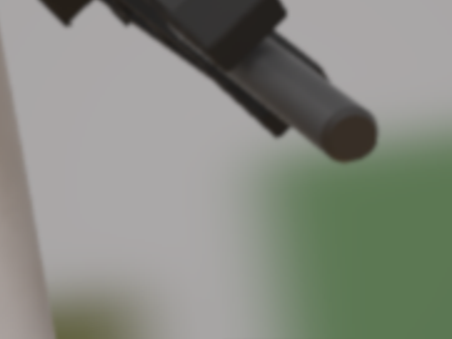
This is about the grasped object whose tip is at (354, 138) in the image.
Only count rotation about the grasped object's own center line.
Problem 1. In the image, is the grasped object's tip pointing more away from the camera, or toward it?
Toward
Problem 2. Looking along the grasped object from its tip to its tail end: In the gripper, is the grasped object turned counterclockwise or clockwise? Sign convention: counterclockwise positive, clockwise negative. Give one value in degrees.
14
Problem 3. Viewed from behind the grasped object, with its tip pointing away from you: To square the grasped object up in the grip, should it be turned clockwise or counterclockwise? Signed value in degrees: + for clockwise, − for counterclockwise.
-14
